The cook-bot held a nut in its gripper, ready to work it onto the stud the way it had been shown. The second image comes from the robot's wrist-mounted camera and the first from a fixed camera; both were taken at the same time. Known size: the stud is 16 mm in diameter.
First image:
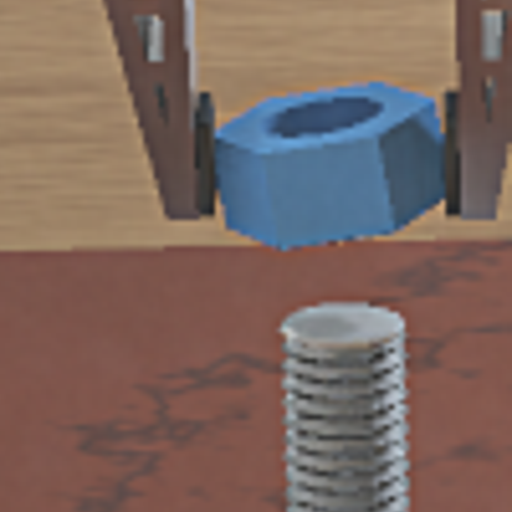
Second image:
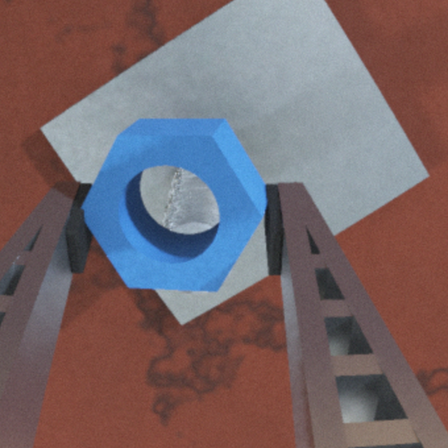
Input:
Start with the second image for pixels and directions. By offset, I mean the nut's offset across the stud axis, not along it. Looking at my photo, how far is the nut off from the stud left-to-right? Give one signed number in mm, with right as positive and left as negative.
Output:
-3.4 mm
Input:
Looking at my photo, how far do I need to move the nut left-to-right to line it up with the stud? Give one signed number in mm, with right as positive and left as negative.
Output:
+3.4 mm
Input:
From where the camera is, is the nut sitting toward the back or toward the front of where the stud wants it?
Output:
front
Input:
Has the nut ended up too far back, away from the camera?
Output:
No
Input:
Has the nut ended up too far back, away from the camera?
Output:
No
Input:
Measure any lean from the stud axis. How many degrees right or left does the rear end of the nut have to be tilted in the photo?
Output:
8° right.
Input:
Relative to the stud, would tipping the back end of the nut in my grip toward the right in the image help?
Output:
Yes
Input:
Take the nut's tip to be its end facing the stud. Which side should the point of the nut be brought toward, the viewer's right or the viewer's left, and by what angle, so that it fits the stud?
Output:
The viewer's left, 8°
